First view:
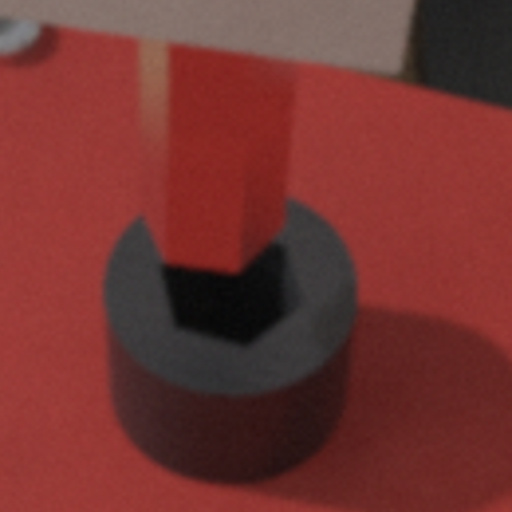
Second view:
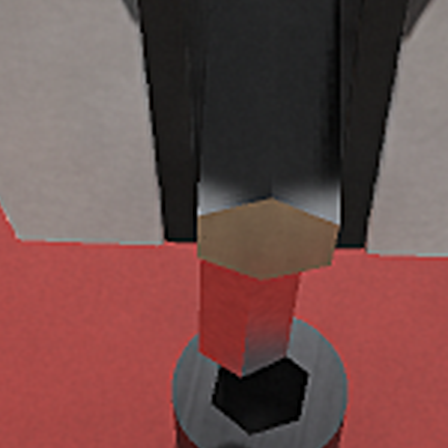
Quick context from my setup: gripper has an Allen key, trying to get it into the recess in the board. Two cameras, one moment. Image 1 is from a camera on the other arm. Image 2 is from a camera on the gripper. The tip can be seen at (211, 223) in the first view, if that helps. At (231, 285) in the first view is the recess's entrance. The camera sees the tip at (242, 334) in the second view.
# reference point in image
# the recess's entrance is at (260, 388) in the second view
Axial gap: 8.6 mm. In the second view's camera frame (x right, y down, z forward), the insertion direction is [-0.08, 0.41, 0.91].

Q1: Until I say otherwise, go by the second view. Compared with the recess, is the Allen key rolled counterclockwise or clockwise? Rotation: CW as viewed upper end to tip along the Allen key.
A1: Counterclockwise
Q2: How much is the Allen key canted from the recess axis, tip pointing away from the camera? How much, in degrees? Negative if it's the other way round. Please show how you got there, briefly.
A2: Tip at (242, 334)
30 mm back along its center line: (264, 122)
If it were straight, that would be at (246, 116)
The difference has a component of 4.6 px closer to the camera
At about 13.06 px/mm, that's 4.6 / 13.06 = 0.4 mm
Its upper end leans asin(0.4 / 30) = 1° that way, so its tip points farther from the camera
Final answer: 1
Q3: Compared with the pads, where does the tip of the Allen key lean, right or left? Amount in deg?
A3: 3° left
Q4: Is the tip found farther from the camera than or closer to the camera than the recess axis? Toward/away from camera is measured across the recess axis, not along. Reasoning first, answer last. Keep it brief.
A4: The second view: tip at (242, 334), recess at (260, 388)
The first view: tip at (211, 223), recess at (231, 285)
Let g be the gap along the axis, d the offset away from the second view's camera, and s the offset to the right in the second view
s ≈ -1.7 mm
In the second view it looks 4.5 mm out along the axis: 0.42 g + 0.91 d + 0.02 s = 4.5
In the first view it looks 3.6 mm out along the axis: 0.57 g + 0.1 d + 0.82 s = 3.6
Solving: g = 8.6 mm, d = 1.0 mm
Final answer: Farther
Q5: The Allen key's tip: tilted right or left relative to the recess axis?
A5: Left
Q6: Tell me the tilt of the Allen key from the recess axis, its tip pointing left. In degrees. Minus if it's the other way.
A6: 2
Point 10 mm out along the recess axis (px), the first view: (233, 187)
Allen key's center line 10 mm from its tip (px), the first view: (216, 108)
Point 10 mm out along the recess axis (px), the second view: (262, 338)
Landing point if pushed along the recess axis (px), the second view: (242, 377)
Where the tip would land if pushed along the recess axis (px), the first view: (210, 305)
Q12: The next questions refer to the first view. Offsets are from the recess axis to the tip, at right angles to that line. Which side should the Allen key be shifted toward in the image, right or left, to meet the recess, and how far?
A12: Right, 1.3 mm
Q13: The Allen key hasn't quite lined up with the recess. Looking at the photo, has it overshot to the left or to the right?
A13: It has overshot to the left.
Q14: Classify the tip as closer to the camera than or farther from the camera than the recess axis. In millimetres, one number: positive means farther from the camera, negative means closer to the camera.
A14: -1.5
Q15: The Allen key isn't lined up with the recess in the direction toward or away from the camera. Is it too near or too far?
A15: Too near
